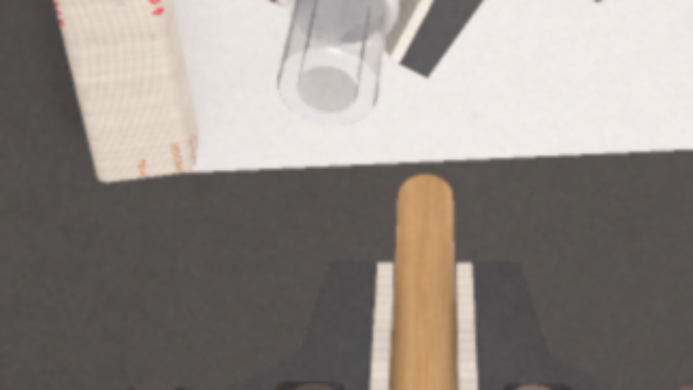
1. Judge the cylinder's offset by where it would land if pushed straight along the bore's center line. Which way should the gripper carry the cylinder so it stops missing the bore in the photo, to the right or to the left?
It should carry it to the left.
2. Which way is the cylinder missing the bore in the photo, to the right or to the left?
It's missing it to the right.
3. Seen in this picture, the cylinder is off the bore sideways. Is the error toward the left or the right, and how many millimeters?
Toward the right, 15 mm
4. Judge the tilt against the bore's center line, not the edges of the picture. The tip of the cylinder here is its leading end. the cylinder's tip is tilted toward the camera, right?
no
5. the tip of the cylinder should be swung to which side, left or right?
right
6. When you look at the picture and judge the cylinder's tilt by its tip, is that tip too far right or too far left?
The tip is too far left.
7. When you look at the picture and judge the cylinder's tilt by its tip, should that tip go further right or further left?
The tip should go further right.
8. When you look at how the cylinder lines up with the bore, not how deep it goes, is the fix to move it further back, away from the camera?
Yes
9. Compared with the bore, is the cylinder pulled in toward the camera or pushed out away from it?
Pulled in
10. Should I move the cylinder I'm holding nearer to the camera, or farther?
I should move it farther.
